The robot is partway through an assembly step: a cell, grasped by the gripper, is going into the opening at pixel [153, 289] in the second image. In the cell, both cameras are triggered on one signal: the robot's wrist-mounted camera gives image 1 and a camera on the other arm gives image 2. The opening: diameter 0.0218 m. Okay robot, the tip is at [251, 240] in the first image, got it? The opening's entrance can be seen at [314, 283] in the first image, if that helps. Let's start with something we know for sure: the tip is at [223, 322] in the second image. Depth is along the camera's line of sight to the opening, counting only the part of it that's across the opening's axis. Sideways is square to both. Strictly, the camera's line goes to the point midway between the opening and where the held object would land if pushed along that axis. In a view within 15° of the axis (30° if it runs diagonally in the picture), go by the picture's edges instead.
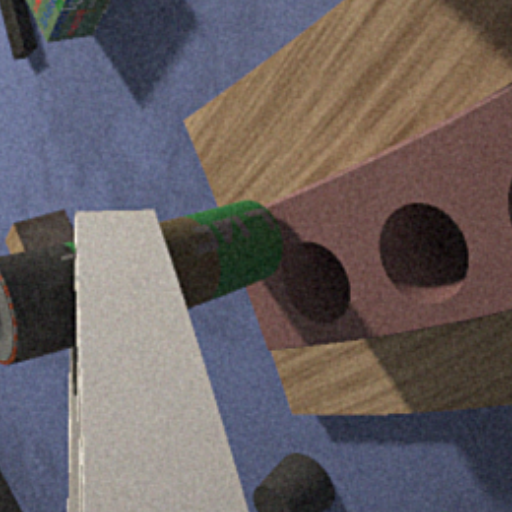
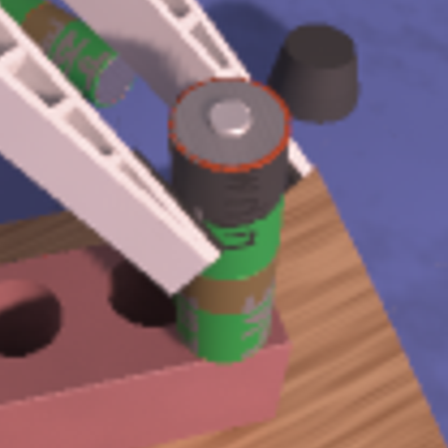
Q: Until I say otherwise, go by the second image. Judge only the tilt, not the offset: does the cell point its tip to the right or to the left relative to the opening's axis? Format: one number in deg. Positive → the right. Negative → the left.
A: 3
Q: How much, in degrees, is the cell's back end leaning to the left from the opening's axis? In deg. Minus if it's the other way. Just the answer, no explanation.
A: 3
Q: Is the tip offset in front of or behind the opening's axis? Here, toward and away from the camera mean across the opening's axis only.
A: in front
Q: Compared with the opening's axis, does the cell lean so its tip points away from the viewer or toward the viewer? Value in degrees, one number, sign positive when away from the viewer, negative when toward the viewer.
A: 6
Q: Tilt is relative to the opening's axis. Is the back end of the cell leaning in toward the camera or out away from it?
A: toward
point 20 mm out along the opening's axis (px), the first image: [257, 317]
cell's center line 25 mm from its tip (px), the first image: [177, 264]
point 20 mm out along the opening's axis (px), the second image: [155, 233]
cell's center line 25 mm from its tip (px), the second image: [225, 262]
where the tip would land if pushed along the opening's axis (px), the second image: [222, 332]
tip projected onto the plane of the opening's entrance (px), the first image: [262, 235]
